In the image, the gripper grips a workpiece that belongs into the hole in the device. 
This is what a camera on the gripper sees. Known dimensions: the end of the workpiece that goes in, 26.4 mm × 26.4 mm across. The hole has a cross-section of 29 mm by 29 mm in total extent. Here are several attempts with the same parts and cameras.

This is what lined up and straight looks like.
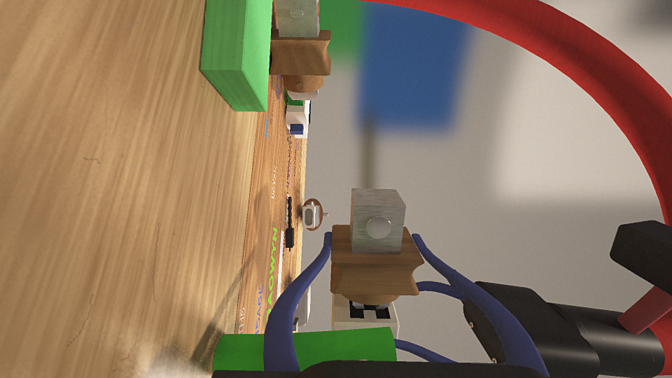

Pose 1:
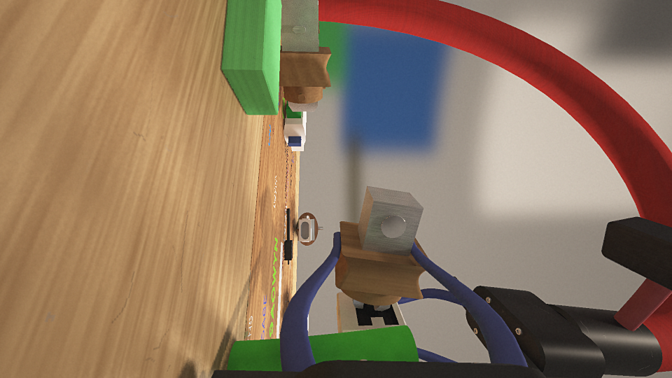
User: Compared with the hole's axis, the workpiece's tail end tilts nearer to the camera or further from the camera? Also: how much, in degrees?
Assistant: 1° nearer

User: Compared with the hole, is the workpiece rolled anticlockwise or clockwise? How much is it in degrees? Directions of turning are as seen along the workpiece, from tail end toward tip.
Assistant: 1° clockwise

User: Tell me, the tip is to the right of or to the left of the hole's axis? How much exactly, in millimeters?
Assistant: 6.4 mm left

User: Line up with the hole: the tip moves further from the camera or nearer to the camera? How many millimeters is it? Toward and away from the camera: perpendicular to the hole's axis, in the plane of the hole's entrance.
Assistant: 0.9 mm nearer

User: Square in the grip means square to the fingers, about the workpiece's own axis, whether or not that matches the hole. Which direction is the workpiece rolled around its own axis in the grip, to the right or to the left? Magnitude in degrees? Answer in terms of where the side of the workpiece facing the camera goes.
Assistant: 2° right

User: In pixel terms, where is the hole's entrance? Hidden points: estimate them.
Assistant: (374,310)

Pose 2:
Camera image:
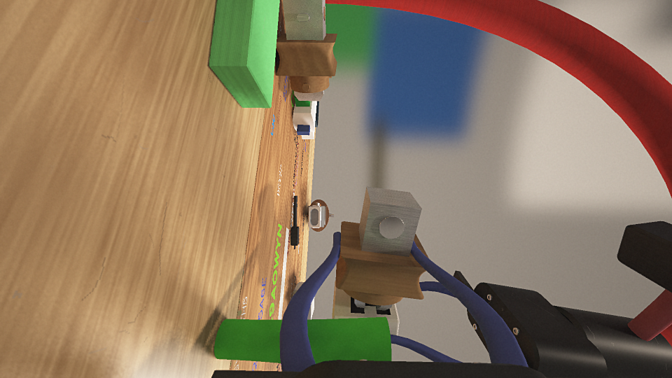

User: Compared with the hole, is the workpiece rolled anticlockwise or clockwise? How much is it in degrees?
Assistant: 1° anticlockwise

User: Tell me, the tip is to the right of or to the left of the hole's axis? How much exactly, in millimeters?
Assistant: 0.2 mm right

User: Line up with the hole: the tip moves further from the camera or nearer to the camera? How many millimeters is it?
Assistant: 3.1 mm further

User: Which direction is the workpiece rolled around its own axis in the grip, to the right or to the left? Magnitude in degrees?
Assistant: 1° left

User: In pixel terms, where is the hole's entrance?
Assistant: (369,299)

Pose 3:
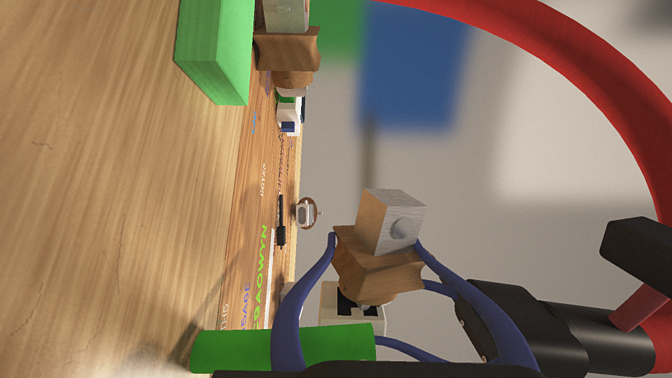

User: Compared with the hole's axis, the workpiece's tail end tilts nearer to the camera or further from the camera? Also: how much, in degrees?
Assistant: 2° further

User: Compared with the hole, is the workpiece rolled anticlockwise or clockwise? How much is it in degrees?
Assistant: 24° anticlockwise

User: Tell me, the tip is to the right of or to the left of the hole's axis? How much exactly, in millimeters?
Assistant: 7.2 mm right

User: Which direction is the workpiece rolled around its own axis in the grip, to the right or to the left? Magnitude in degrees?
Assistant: 24° right

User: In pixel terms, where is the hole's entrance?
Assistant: (356,300)

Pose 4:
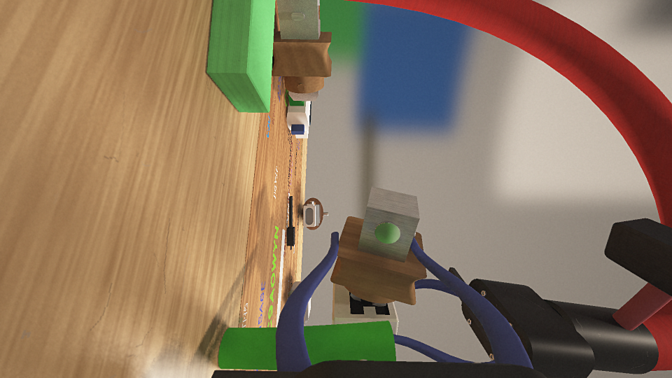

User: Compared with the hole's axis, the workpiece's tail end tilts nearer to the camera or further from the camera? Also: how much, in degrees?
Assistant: 6° nearer

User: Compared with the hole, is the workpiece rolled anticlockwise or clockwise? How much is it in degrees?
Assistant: 12° clockwise

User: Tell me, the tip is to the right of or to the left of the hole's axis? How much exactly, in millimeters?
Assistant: 0.4 mm left

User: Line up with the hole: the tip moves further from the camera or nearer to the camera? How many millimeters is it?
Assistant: 2.1 mm nearer

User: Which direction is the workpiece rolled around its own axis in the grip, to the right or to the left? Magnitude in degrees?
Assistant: 12° left

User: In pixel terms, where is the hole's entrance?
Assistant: (368,299)

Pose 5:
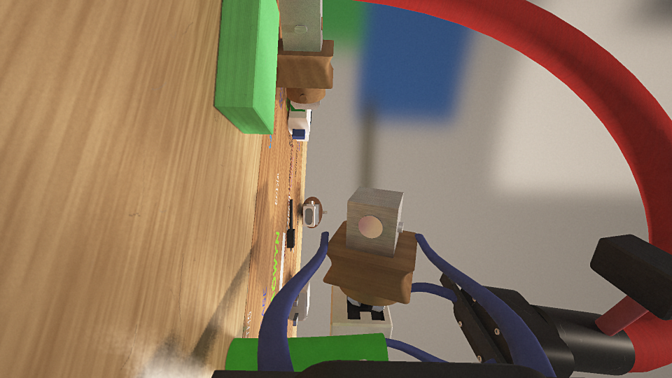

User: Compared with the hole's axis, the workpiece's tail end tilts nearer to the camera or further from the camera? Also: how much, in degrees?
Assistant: 2° further

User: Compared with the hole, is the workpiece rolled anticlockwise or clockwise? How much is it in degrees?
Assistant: 19° clockwise

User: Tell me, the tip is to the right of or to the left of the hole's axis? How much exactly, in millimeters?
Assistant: 2.8 mm right

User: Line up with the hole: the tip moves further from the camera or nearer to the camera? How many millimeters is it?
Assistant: 9.9 mm further

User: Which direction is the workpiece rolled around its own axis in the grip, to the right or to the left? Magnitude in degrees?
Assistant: 19° left

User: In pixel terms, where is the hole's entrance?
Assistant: (364,304)

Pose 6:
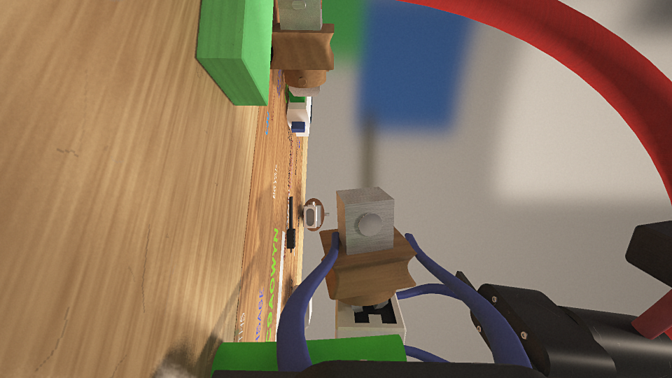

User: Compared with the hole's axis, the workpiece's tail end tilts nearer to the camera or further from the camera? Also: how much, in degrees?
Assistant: 2° further

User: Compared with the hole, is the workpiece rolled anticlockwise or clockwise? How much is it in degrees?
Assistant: 11° anticlockwise

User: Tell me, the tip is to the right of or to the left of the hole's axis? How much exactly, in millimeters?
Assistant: 6.5 mm left

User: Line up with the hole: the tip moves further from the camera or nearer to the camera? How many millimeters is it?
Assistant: 3.1 mm nearer

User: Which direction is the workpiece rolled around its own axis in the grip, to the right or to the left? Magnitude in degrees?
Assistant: 11° right

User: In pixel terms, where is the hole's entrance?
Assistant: (373,306)

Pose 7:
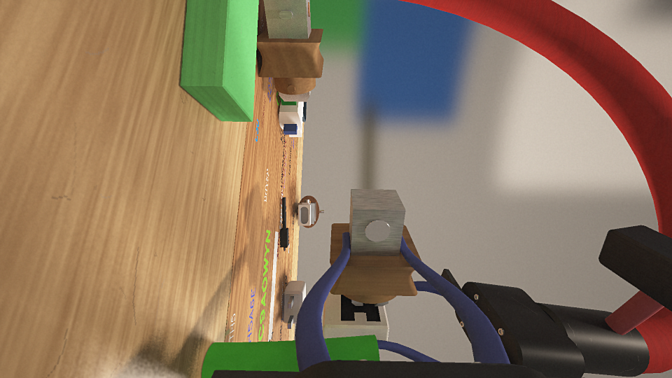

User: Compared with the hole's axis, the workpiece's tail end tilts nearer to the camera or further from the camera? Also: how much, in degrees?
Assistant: 2° nearer

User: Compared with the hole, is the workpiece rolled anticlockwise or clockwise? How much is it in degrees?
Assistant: 0°

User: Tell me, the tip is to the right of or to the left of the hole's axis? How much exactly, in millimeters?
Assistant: 5.7 mm right

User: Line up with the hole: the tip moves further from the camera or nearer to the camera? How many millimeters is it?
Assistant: 3.1 mm nearer

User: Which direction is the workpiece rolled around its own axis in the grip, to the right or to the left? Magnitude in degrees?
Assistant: 0°

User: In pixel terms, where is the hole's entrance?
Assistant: (359,305)
